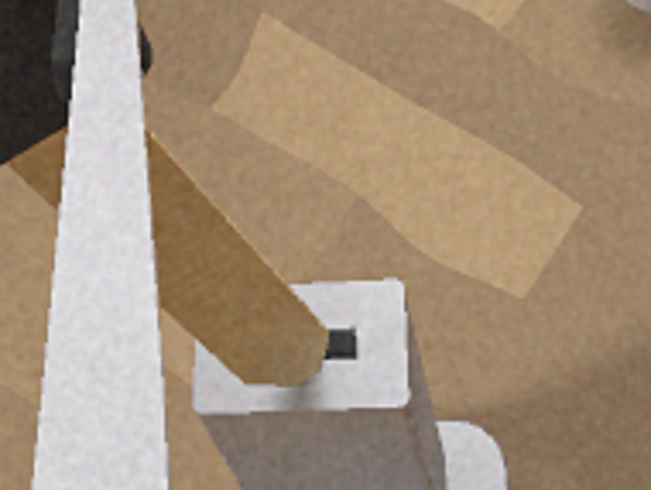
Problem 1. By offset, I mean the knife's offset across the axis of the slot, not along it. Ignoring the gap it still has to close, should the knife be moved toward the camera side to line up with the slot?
No
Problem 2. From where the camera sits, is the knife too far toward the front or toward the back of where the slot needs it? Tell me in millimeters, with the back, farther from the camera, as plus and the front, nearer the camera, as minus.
-4.5 mm
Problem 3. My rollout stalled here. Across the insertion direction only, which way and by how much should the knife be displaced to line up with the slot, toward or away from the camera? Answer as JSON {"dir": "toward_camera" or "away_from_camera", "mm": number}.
{"dir": "away_from_camera", "mm": 4.5}
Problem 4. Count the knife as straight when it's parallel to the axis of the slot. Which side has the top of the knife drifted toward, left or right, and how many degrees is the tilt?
Left, 10.2°
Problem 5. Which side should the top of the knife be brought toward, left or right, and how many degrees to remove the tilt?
Right, 10.2°
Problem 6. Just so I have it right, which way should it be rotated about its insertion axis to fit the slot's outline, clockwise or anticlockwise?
Clockwise
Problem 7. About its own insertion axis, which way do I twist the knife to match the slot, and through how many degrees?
Clockwise, through 24.8 degrees.
